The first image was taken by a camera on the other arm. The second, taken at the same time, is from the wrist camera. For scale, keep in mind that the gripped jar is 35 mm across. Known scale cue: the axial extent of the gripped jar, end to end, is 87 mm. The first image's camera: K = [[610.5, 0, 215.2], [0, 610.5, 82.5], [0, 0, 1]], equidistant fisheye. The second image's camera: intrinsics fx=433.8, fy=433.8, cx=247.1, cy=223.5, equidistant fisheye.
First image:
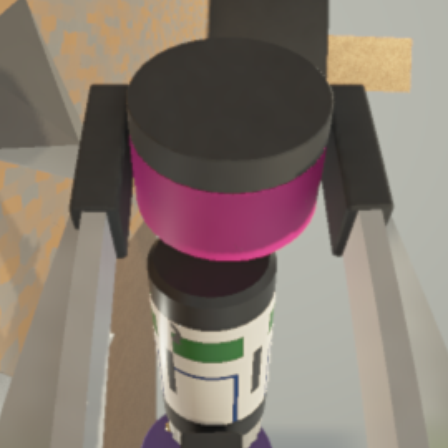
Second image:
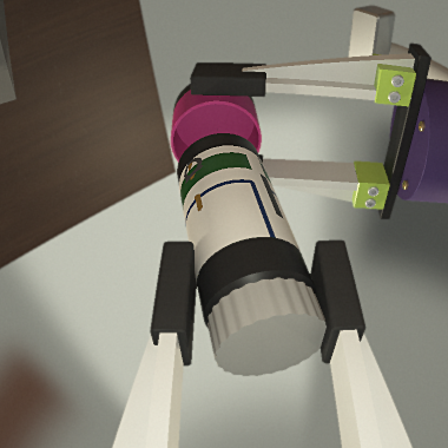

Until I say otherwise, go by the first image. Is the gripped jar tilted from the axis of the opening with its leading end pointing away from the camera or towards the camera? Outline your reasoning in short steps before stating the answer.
Leading end at (211, 254)
50 mm back along its center line: (213, 363)
If it were straight, that would be at (210, 346)
The difference has a component of 17.5 px towards the camera
At about 2.63 px/mm, that's 17.5 / 2.63 = 6.7 mm
Its tail end leans asin(6.7 / 50) = 8° that way, so its leading end points away from the camera
Final answer: Away

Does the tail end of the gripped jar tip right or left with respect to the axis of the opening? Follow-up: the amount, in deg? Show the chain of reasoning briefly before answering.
Leading end at (211, 254)
50 mm back along its center line: (213, 363)
If it were straight, that would be at (210, 346)
The difference has a component of 4.0 px right
At about 3.1 px/mm, that's 4.0 / 3.1 = 1.3 mm
Its tail end leans asin(1.3 / 50) = 1° that way, so its leading end points left
Final answer: 1 degree right
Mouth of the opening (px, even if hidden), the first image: (226, 190)
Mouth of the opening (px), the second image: (216, 142)
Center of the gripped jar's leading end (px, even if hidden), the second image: (218, 166)
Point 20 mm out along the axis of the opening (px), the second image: (217, 166)
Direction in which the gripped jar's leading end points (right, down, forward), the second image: [-0.22, -0.68, 0.70]
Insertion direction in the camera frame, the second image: [-0.09, -0.67, 0.73]
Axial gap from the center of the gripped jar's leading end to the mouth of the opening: 24.6 mm
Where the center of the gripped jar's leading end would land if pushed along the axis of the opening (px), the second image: (216, 136)
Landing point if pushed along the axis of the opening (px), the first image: (212, 190)
